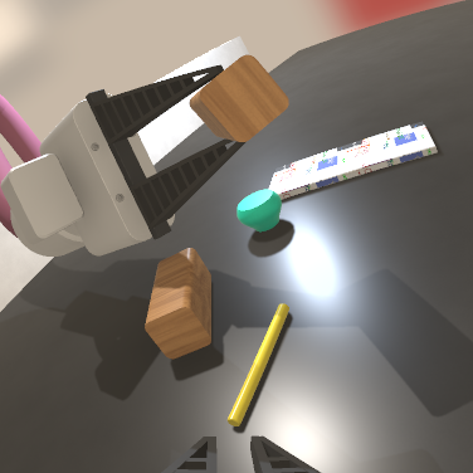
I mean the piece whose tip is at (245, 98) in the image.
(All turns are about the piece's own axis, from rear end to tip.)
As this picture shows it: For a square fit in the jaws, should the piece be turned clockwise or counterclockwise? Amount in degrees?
16.7 degrees clockwise
